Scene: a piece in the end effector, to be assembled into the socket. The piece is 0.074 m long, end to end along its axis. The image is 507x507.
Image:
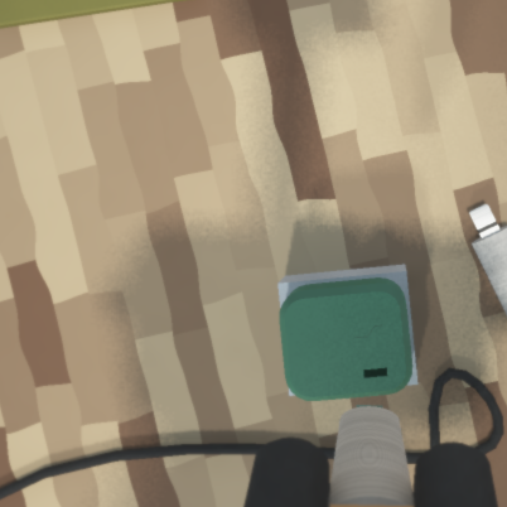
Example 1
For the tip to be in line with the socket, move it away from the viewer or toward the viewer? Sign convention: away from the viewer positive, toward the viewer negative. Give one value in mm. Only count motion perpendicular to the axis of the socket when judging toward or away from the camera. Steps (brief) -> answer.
Tip at (369, 408), socket at (375, 373)
Gap along the axis ≈ 21.7 mm
Pushed straight in, it lands at (371, 374)
Its miss has a component of 2.1 px away from the viewer
Scale that way ≈ 3.7 px/mm
Offset = 2.1 / 3.7 = 0.6 mm
So: -0.6
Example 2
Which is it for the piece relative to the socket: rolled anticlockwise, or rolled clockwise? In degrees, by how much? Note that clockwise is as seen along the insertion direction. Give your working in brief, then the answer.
Across its tip, its midline runs from (357, 408) to (380, 409)
Matched to the socket, that would run from (357, 410) to (380, 407)
So it's rolled about 7° clockwise
So: 7° clockwise
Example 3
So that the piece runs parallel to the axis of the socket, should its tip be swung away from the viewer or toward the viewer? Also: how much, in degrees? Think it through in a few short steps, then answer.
If it were straight, the piece would be seen about 23° from end-on
It's seen about 16° from end-on
Its back end leans 23 - 16 = 7° toward the viewer, so its tip points away from the viewer
So: 7° toward
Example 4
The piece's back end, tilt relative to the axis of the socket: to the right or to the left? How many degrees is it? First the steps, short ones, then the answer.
Tip at (369, 408)
30 mm back along its center line: (370, 457)
If it were straight, that would be at (365, 479)
The difference has a component of 4.3 px to the right
At about 5.61 px/mm, that's 4.3 / 5.61 = 0.8 mm
Its back end leans asin(0.8 / 30) = 2° that way, so its tip points to the left
So: 2° right
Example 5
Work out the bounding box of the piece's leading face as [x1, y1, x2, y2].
[357, 404, 381, 412]
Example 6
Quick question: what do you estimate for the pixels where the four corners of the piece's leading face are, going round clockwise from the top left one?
(357, 404), (381, 405), (380, 412), (357, 412)
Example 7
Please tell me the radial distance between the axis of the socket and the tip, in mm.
1.2
